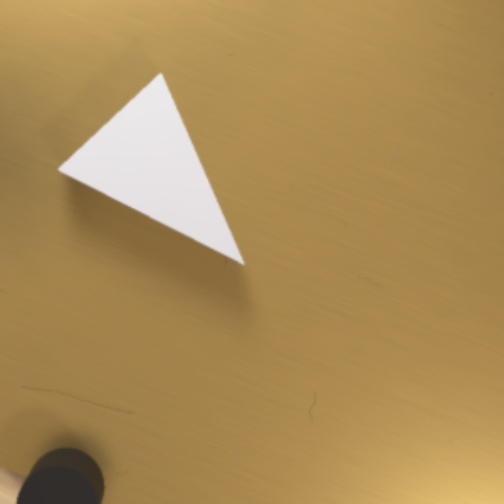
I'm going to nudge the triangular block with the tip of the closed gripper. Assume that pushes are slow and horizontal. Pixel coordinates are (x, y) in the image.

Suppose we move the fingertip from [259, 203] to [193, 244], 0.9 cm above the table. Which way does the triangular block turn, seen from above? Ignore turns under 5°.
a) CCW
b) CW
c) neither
b
